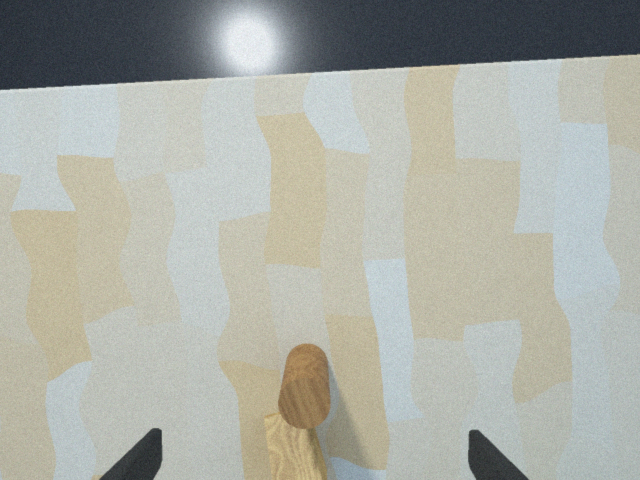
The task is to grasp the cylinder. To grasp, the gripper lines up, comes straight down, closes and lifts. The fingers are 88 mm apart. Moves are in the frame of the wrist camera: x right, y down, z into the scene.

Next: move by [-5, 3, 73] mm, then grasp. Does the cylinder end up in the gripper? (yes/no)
no

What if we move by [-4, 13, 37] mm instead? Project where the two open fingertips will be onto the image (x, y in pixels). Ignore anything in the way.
[184, 436] and [425, 437]

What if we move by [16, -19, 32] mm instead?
[238, 352] and [485, 354]

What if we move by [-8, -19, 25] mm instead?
[163, 357] and [421, 359]
